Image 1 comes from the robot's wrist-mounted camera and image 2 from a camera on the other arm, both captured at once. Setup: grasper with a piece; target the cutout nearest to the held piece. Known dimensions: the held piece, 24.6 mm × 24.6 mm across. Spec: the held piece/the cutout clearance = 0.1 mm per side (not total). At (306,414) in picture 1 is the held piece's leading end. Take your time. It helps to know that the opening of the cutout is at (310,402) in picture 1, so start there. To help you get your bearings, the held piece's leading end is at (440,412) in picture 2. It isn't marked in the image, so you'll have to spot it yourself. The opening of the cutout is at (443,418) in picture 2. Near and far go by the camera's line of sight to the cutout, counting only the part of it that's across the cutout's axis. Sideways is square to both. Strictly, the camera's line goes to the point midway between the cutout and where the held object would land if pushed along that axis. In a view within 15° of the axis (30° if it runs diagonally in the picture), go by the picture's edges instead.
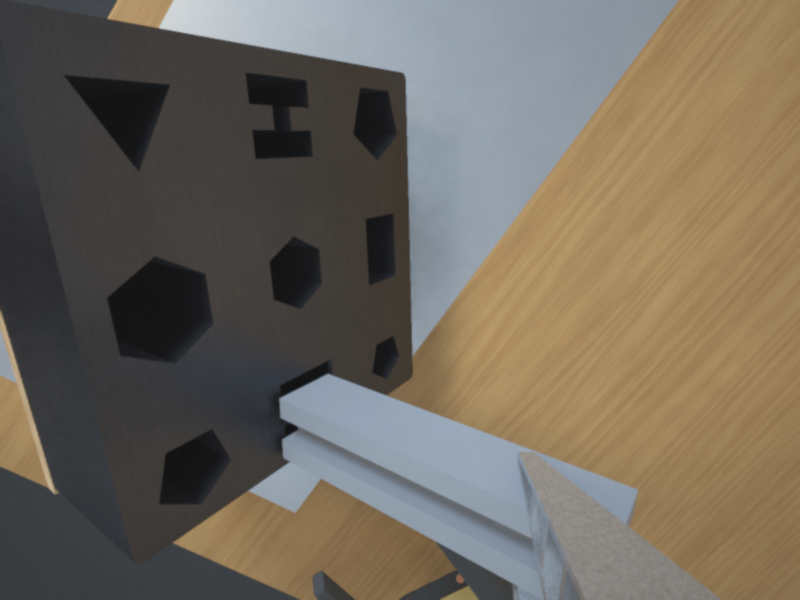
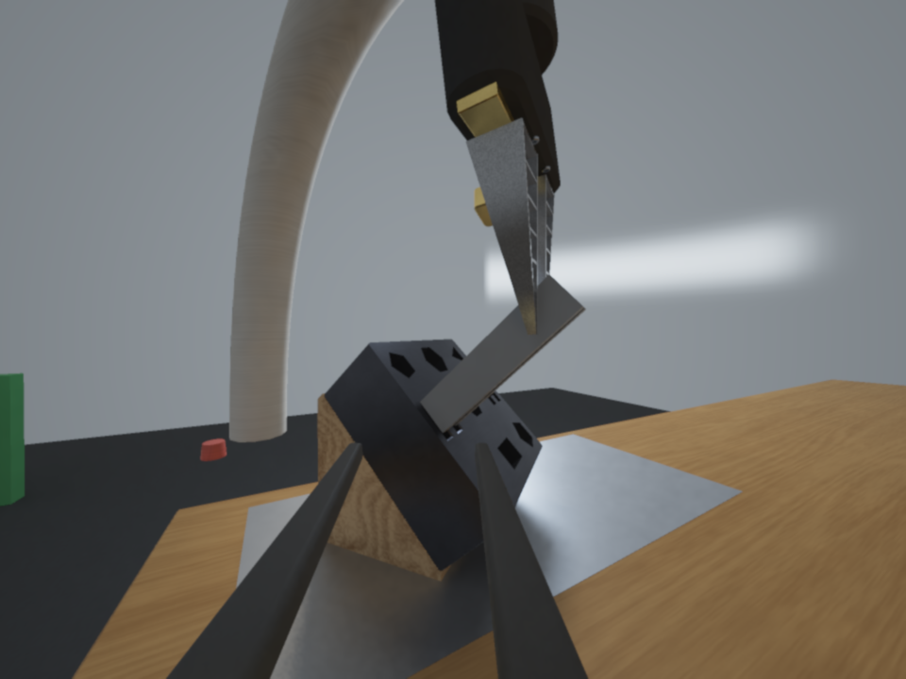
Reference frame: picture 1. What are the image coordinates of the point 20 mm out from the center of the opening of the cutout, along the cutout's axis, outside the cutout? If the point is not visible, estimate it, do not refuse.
(348,417)
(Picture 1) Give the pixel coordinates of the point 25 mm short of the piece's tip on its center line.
(356,437)
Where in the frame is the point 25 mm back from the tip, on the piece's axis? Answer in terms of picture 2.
(464,389)
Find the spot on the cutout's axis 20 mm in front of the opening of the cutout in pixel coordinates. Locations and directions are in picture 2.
(463,400)
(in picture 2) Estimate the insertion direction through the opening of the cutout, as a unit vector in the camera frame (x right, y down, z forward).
[-0.67, 0.68, 0.30]
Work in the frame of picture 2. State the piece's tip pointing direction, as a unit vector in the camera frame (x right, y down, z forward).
[-0.65, 0.68, 0.33]
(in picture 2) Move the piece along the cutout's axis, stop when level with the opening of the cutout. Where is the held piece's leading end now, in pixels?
(438,414)
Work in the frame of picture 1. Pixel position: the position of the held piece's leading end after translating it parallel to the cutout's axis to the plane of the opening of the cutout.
(302,412)
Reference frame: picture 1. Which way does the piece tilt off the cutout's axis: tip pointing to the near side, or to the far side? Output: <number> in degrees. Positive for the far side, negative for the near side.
-1
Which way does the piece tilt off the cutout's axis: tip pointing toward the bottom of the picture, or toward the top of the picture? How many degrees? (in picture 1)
1° up
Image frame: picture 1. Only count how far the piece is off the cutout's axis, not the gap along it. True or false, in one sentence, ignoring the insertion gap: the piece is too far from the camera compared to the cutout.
False, it is not too far from the camera.
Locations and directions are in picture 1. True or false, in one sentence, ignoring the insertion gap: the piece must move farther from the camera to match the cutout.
True, it must move farther from the camera.
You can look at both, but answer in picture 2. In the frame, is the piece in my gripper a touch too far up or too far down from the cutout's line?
up
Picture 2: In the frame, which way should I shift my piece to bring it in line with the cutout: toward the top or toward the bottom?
bottom
